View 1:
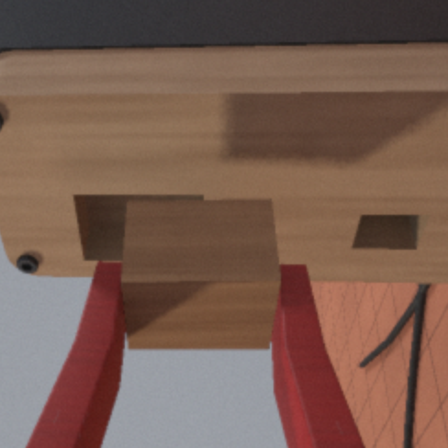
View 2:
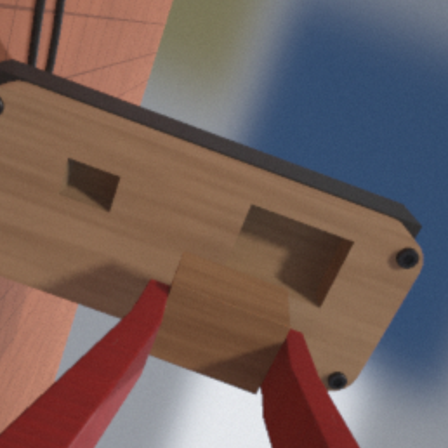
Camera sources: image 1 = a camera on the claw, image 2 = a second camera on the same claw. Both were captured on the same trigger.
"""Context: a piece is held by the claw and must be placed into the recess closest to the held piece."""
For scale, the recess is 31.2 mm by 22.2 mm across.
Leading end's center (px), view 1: [197, 237]
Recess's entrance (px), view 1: [139, 229]
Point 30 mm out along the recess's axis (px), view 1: [129, 322]
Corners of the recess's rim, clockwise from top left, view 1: [72, 194], [203, 194], [201, 262], [83, 260]
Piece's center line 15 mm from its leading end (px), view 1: [198, 288]
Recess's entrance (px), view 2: [286, 257]
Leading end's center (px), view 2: [221, 302]
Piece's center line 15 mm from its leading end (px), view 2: [218, 326]
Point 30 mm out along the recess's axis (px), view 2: [295, 299]
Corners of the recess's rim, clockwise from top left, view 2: [251, 203], [354, 241], [320, 308], [222, 272]
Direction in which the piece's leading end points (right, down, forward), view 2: [0.16, -0.45, 0.88]
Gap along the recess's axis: 16 mm
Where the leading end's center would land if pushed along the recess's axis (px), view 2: [222, 280]
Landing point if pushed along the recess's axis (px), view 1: [199, 188]
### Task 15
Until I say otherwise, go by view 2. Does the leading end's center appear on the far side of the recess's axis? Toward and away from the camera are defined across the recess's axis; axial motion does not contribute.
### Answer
Yes
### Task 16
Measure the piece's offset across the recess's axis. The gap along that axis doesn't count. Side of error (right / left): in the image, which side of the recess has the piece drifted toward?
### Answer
Left
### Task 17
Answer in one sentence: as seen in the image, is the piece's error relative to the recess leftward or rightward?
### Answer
Its error is leftward.
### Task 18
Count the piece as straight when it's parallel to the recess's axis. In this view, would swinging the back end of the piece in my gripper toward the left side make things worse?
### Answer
Yes
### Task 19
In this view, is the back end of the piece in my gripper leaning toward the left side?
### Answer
Yes
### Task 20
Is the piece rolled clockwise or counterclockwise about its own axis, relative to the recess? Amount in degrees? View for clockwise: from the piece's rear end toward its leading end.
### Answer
0°
